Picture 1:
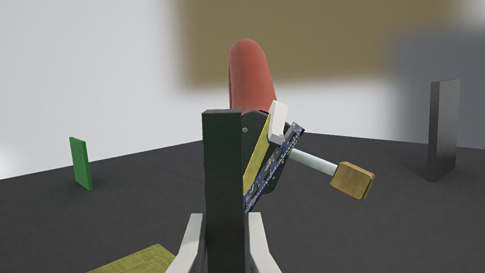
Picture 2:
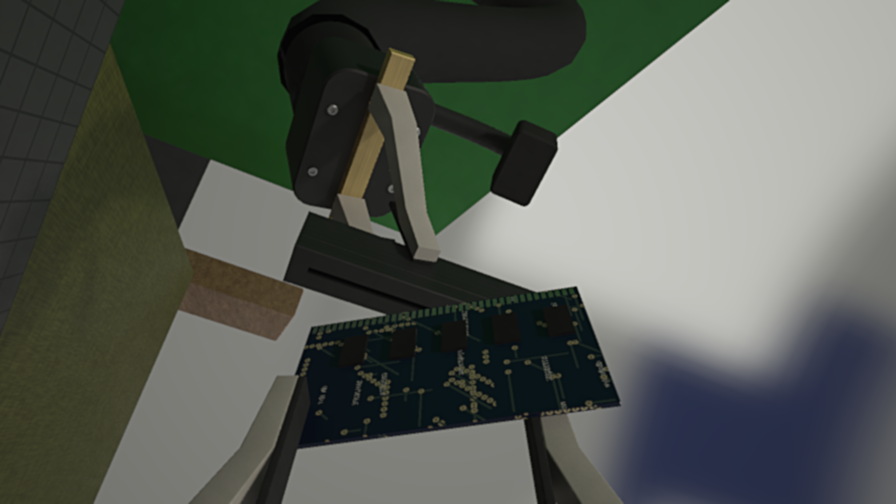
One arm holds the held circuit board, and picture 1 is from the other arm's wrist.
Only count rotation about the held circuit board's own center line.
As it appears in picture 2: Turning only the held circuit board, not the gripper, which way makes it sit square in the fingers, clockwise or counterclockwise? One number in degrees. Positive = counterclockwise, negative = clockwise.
-10

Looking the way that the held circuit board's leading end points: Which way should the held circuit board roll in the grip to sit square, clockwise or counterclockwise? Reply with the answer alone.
Clockwise

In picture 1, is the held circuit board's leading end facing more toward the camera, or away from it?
Toward
